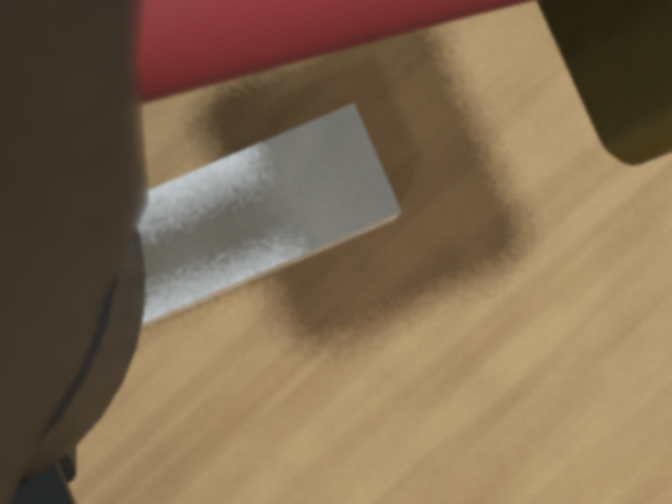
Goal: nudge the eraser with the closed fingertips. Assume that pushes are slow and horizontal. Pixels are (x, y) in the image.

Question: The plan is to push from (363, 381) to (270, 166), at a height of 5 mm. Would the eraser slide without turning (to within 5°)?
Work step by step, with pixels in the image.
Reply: In the image, it goes mostly up.
The center of mass is at (240, 220).
The push's line passes right of the center of mass.
Pushing up, right of the center of mass, turns it counterclockwise.
Answer: No
